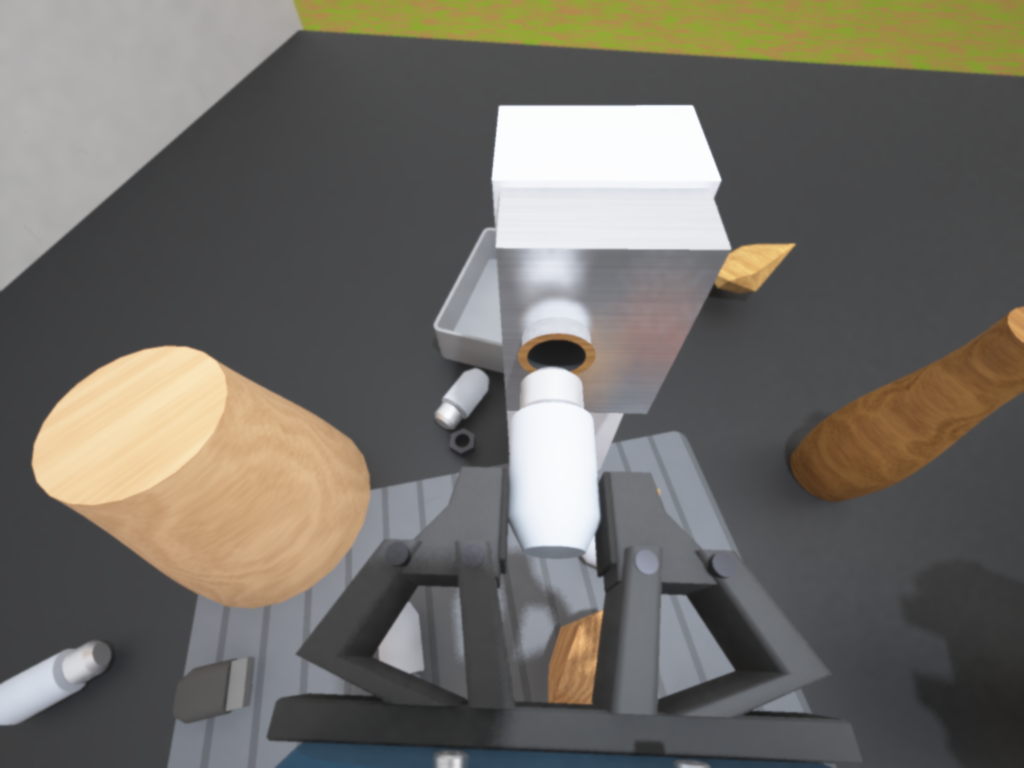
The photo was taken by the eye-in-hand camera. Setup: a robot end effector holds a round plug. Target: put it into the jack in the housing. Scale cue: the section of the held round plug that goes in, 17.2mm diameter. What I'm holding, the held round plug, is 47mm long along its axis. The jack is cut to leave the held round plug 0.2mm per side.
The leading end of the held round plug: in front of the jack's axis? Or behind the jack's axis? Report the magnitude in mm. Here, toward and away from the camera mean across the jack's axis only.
1.8 mm in front
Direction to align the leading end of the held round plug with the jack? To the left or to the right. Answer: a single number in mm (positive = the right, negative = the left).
1.7
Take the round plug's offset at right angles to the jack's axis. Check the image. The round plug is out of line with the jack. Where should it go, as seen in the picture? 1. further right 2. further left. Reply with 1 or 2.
1
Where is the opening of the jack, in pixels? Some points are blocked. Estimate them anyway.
[556, 357]
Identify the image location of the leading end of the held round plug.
[550, 379]
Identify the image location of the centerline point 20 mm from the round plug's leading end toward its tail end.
[552, 443]
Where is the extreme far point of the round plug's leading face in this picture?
[551, 390]
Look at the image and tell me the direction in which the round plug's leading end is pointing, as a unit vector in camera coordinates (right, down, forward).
[0.03, -0.84, 0.55]
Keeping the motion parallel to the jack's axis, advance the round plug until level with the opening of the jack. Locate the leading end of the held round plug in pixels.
[550, 353]
